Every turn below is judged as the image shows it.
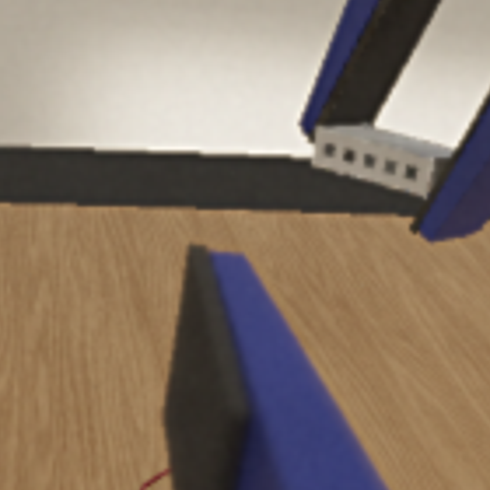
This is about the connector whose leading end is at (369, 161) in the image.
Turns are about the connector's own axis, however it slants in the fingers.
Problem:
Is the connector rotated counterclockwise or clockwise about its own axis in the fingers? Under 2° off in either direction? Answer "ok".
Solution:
counterclockwise
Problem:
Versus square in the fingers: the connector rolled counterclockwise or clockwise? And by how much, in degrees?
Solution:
23° counterclockwise
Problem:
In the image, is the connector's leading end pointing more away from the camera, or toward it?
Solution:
toward
